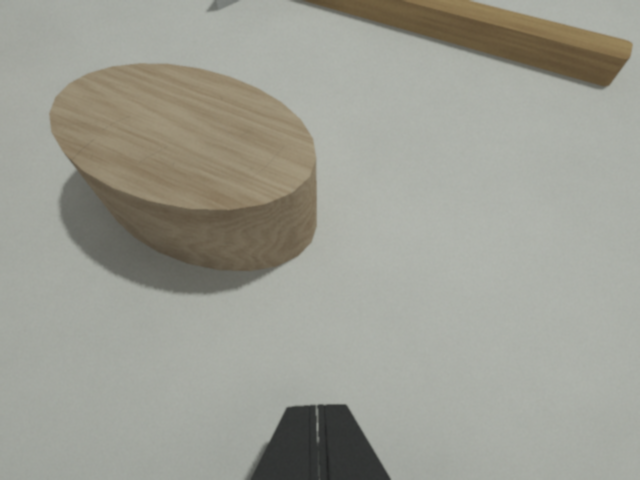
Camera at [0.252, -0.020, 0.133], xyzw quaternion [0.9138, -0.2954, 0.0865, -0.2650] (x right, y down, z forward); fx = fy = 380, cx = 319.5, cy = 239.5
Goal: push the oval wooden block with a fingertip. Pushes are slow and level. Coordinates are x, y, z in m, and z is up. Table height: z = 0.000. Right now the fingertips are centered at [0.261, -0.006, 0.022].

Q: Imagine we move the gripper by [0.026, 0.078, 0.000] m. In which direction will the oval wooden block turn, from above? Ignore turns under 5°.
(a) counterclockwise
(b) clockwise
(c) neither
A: a

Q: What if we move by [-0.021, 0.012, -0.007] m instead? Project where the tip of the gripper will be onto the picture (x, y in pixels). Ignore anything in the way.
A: [232, 425]

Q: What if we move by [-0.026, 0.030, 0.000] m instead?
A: [180, 373]
